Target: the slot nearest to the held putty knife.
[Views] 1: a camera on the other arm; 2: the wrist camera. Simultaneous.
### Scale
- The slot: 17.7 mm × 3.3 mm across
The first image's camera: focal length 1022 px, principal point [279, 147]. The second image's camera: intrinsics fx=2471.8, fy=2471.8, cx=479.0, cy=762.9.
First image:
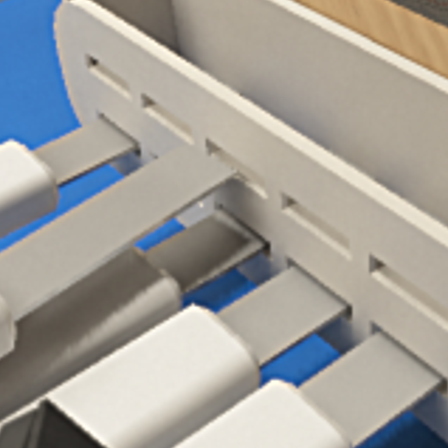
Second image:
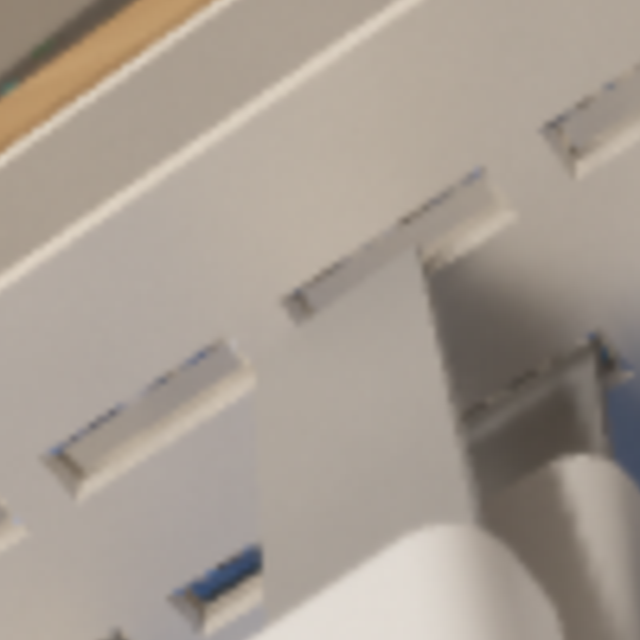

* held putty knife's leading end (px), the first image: [211, 158]
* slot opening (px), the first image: [234, 167]
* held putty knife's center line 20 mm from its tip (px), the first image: [134, 206]
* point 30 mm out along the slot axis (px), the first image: [107, 235]
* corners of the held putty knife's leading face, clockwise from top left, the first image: [186, 142], [237, 171], [237, 174], [187, 145]
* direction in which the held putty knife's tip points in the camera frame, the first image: [0.70, -0.45, 0.55]
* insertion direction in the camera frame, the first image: [0.77, -0.42, 0.48]
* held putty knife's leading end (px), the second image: [337, 304]
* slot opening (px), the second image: [397, 258]
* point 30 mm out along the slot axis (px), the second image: [393, 450]
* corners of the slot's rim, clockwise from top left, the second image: [293, 303], [479, 180], [504, 213], [318, 334]
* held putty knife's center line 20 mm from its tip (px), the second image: [351, 413]
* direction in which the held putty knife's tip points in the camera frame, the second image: [-0.10, -0.54, 0.83]
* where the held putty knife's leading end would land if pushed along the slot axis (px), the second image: [338, 294]
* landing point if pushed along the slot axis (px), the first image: [218, 154]
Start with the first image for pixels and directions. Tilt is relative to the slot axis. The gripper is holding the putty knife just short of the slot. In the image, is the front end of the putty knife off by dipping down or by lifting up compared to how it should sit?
up
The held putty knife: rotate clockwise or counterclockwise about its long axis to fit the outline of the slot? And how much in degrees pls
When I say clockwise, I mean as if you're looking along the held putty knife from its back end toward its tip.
0.0 deg
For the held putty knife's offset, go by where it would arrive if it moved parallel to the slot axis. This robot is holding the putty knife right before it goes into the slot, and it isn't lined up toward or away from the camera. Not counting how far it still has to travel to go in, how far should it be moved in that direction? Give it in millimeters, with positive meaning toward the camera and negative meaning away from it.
+4 mm
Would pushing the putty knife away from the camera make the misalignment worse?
Yes
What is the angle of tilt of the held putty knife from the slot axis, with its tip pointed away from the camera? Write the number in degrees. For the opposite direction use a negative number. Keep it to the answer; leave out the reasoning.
4.5
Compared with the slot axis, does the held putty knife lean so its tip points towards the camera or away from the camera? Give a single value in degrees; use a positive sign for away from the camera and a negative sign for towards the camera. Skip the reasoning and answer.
4.5
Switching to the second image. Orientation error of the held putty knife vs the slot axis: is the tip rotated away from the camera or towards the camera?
away
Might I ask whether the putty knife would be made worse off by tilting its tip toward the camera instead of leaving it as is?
No
